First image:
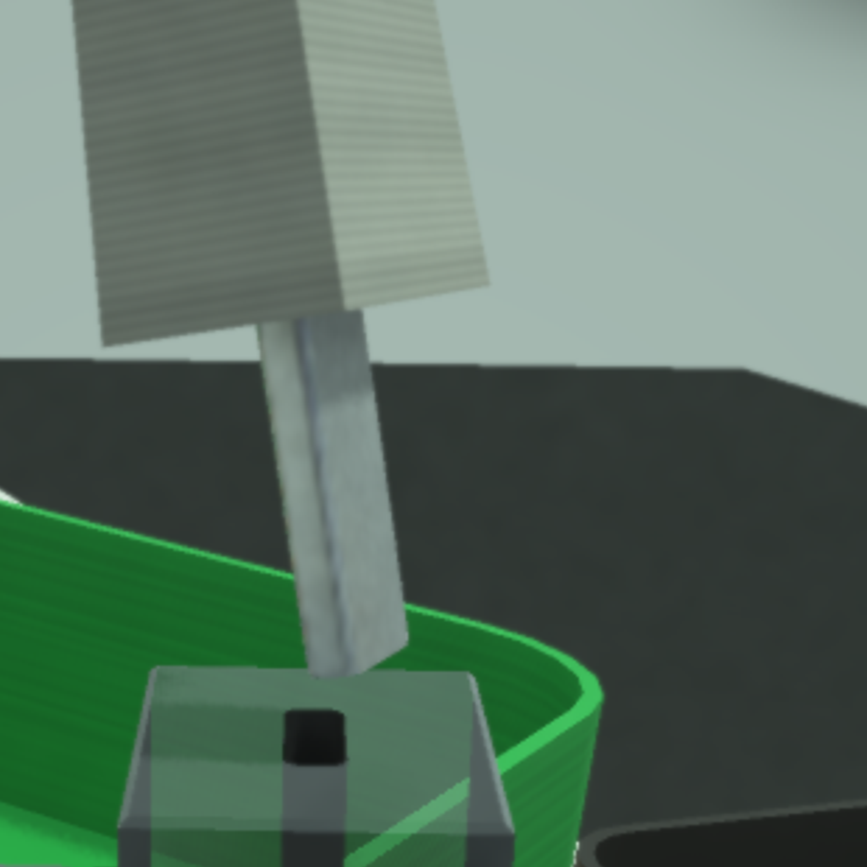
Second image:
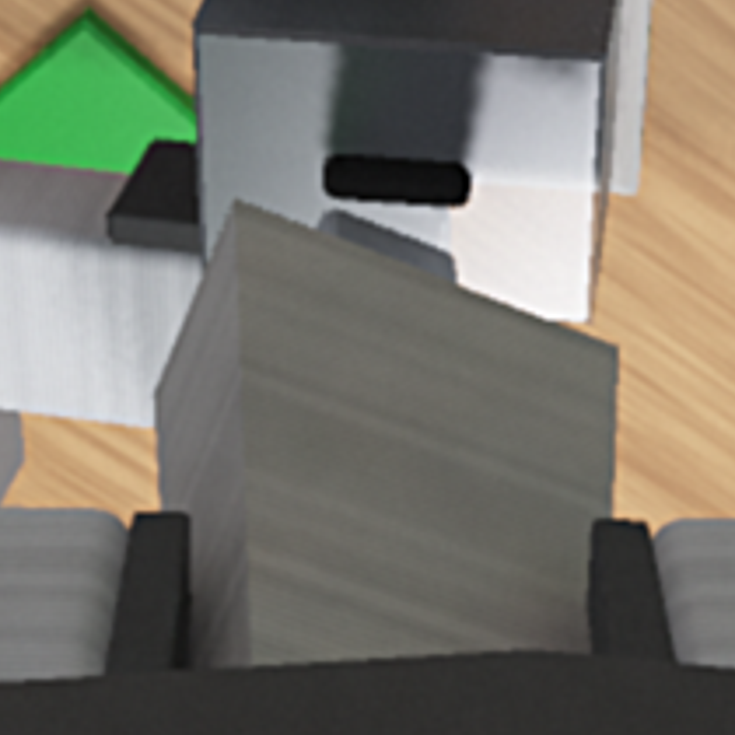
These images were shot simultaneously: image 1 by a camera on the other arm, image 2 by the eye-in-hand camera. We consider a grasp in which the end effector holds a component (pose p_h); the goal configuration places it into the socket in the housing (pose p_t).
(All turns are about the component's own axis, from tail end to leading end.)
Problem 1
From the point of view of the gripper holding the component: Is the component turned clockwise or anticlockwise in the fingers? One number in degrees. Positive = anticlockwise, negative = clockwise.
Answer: -21
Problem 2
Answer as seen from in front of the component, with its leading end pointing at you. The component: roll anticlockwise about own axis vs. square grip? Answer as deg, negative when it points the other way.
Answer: 21
